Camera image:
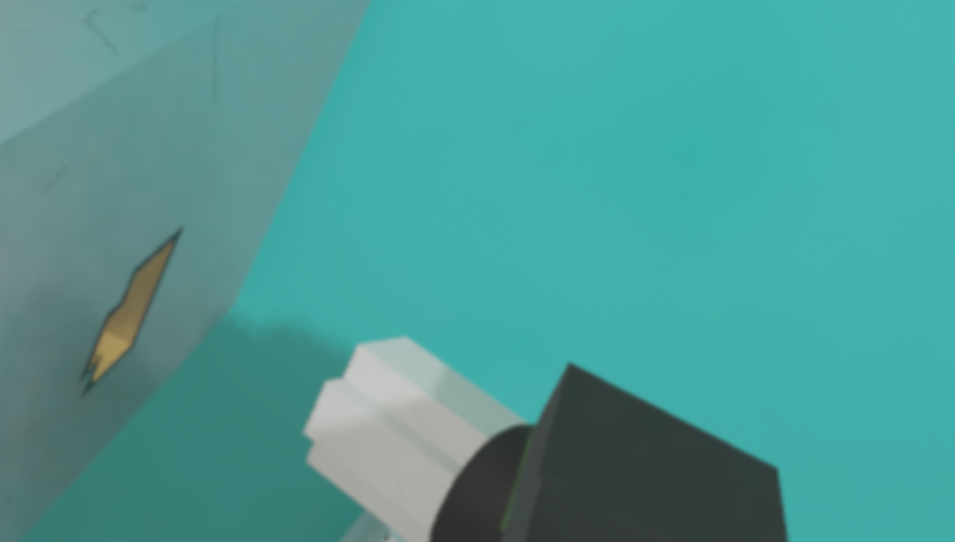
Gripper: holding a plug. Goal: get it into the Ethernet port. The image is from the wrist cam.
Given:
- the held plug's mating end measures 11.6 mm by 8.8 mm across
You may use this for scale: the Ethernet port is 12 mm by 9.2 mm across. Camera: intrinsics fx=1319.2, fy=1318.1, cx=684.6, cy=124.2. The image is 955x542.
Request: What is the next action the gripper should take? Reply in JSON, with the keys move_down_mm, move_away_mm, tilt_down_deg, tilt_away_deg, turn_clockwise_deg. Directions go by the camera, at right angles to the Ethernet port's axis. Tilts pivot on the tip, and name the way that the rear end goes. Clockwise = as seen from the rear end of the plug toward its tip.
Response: {"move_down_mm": 1.9, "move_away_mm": -2.5, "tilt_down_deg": -9, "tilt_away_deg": 26, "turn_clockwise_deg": -11}
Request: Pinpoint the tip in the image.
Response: (355, 396)
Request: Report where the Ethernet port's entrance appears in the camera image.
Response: (133, 310)
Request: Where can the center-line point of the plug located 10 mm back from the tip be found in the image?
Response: (438, 458)
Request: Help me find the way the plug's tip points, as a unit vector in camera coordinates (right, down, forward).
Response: [-0.80, -0.45, 0.39]
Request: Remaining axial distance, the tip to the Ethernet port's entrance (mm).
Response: 19.8 mm
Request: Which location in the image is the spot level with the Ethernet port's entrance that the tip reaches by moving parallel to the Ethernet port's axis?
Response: (150, 294)
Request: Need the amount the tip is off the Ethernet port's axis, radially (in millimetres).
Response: 3.1
